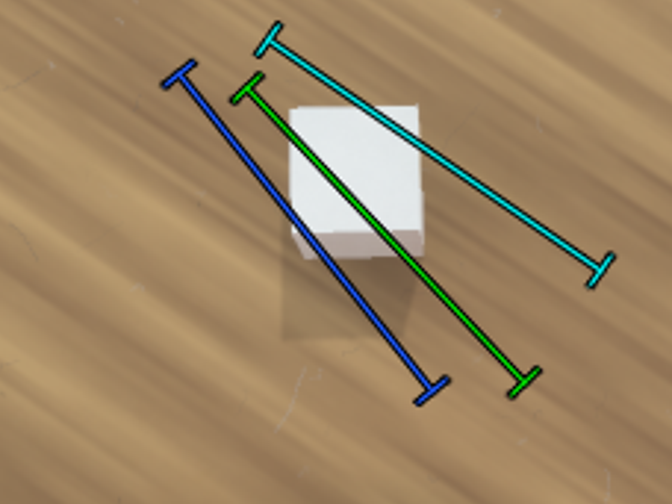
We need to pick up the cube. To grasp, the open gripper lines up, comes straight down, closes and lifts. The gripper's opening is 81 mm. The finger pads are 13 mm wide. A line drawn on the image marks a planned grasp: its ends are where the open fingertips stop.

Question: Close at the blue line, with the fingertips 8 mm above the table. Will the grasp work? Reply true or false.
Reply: false
